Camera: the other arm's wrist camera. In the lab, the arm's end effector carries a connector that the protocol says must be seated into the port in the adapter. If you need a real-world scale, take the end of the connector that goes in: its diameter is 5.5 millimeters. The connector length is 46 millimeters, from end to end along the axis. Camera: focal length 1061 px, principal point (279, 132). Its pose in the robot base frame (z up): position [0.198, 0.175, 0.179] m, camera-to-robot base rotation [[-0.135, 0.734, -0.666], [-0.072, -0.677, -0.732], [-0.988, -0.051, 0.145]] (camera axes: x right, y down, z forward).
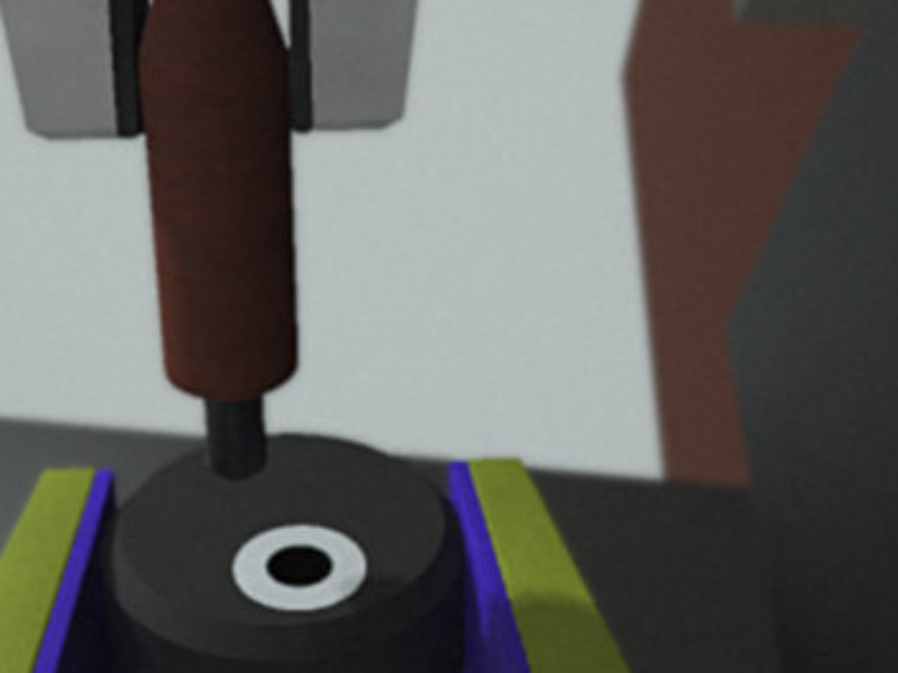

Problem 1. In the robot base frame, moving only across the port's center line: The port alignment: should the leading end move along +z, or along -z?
-z
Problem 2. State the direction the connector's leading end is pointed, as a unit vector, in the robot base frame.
[0.47, -0.88, -0.03]
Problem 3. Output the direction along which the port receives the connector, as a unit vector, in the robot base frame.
[0.55, -0.83, -0.05]
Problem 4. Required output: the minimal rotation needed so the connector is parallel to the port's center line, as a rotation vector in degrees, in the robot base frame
[1, 0, 6]
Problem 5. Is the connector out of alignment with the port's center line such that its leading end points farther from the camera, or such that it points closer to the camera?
Farther
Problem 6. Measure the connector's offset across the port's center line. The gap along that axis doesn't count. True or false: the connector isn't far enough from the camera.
False
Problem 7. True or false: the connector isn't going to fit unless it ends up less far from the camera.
True
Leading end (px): (237, 467)
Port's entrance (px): (299, 565)
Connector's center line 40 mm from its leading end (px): (213, 43)
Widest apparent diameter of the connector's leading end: 42 px
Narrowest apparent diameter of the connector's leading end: 26 px
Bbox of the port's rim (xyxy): [265, 545, 333, 588]
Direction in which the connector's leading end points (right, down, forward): [0.04, 0.94, 0.33]
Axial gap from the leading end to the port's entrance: 0.90 cm
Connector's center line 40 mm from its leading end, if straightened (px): (216, 33)
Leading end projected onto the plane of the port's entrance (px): (242, 553)
